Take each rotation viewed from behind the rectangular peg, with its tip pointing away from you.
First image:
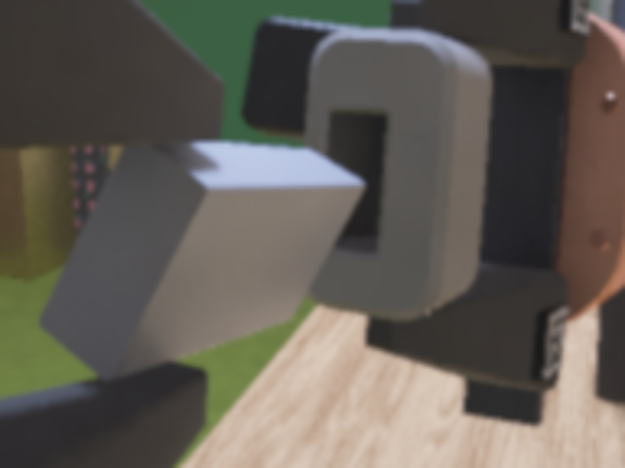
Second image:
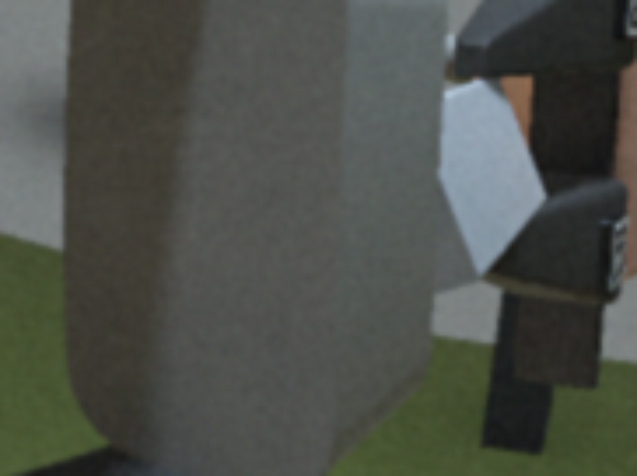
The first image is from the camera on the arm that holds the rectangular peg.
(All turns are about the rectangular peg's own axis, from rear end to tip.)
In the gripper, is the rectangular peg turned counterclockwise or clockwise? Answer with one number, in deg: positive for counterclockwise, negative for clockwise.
-25
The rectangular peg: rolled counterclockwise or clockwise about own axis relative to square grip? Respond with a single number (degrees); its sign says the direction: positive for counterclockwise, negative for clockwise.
-25
